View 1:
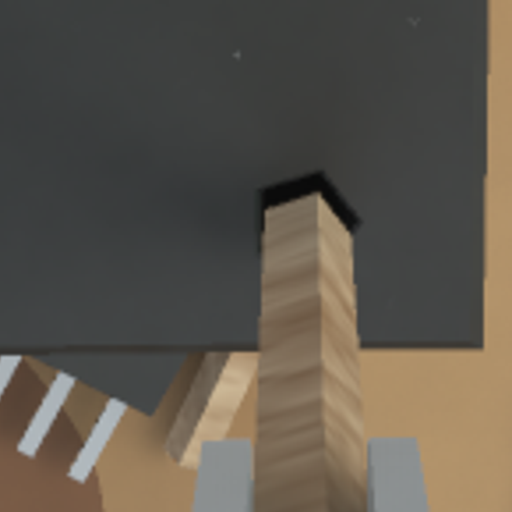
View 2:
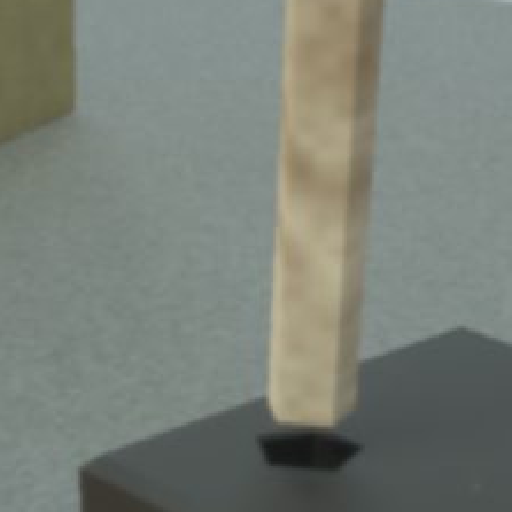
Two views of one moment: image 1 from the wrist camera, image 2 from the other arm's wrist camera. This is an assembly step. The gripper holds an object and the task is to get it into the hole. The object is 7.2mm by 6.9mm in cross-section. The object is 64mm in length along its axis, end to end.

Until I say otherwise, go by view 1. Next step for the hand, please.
It's lined up and straight, so slide it straight in.
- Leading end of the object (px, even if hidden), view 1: (303, 234)
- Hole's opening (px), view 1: (303, 223)
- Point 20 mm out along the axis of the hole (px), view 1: (304, 306)
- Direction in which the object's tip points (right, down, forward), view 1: [-0.01, -0.38, 0.93]
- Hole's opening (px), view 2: (307, 449)
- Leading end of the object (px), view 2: (309, 415)
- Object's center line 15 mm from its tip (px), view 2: (319, 233)
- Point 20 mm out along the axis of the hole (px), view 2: (321, 207)
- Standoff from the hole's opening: 3 mm
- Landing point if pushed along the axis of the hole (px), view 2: (307, 449)
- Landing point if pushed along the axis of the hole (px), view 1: (303, 223)
